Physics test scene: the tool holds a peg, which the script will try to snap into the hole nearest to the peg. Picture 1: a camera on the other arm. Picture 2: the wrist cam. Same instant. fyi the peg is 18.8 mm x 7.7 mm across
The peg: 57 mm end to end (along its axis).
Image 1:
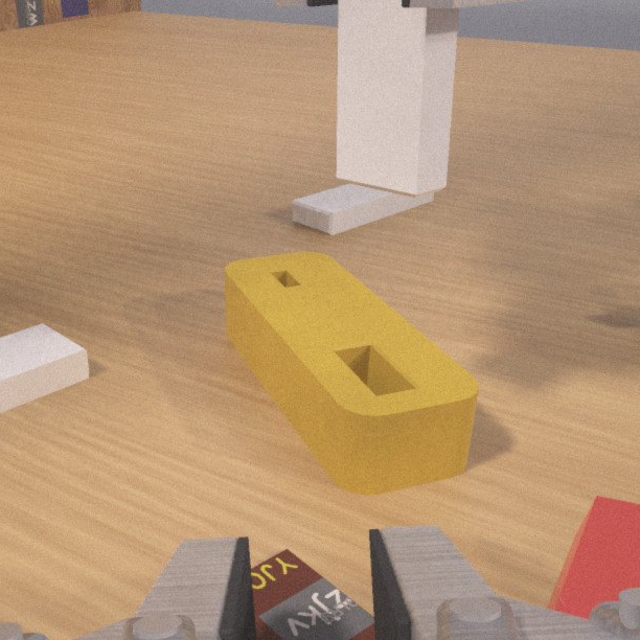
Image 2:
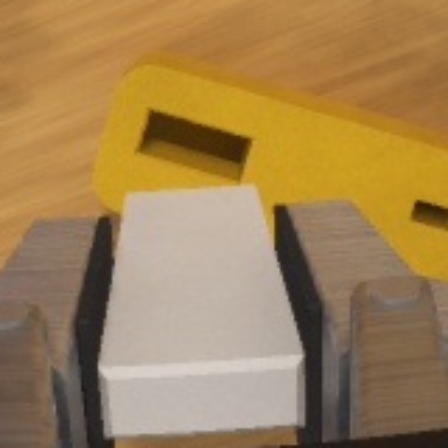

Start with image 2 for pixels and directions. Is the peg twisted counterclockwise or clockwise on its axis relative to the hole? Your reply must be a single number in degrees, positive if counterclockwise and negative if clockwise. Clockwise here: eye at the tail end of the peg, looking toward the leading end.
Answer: +20

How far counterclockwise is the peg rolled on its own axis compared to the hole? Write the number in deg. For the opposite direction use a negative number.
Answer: +20

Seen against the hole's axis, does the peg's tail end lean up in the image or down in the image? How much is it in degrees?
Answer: 0°

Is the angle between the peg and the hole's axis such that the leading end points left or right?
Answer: left

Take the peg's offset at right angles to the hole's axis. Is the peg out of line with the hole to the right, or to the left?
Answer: right

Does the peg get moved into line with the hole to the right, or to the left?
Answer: left

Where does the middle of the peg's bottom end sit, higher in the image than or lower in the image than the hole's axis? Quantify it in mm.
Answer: 1.1 mm lower
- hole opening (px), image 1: [373, 366]
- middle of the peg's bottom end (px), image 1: [389, 186]
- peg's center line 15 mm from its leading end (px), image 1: [393, 96]
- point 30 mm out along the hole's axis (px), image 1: [386, 219]
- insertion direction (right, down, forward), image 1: [0.00, 0.85, 0.52]
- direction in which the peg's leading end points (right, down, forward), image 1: [0.04, 0.88, 0.47]
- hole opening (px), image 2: [195, 146]
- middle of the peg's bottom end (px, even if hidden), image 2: [192, 212]
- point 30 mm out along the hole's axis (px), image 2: [186, 194]
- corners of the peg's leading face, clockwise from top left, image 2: [132, 196], [249, 188], [251, 227], [135, 235]
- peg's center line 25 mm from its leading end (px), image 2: [195, 274]
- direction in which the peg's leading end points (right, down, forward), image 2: [0.05, -0.15, 0.99]
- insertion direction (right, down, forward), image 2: [0.12, -0.15, 0.98]
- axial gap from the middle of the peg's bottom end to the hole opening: 35.4 mm
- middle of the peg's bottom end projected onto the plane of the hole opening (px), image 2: [201, 152]
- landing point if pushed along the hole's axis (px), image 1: [373, 363]
